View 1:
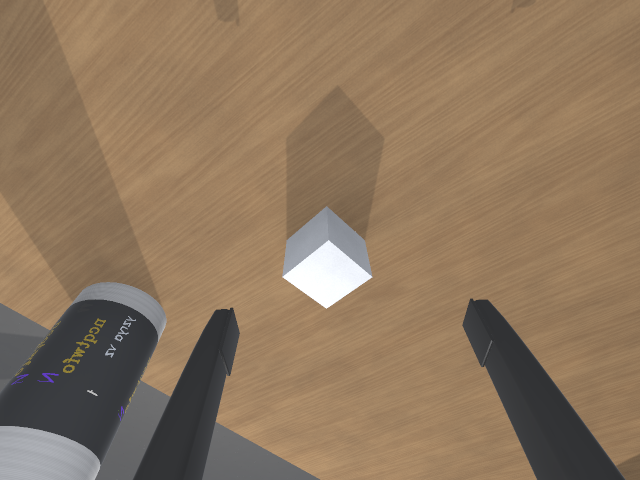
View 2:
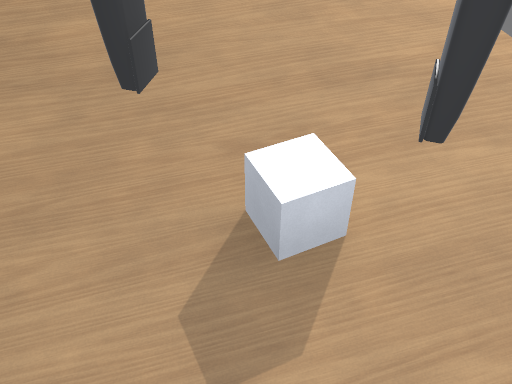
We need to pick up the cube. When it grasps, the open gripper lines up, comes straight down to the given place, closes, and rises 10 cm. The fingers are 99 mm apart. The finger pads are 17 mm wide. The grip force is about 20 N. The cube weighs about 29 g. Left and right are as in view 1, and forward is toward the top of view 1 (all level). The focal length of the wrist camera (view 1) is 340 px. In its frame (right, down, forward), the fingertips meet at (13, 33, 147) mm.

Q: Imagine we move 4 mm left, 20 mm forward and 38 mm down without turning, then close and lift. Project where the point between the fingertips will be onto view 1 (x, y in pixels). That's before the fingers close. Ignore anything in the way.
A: (338, 229)

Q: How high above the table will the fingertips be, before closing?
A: 21 mm

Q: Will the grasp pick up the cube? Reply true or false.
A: false

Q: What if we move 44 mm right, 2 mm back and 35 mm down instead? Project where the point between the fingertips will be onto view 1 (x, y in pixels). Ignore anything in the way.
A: (428, 266)

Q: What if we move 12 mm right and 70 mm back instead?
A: (365, 403)

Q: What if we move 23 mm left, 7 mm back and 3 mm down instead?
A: (297, 322)

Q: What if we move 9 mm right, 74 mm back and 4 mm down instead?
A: (359, 401)

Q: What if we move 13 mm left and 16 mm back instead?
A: (319, 341)

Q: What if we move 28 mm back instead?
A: (347, 356)

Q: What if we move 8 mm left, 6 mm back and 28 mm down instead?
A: (328, 282)

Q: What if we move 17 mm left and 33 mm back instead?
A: (312, 363)
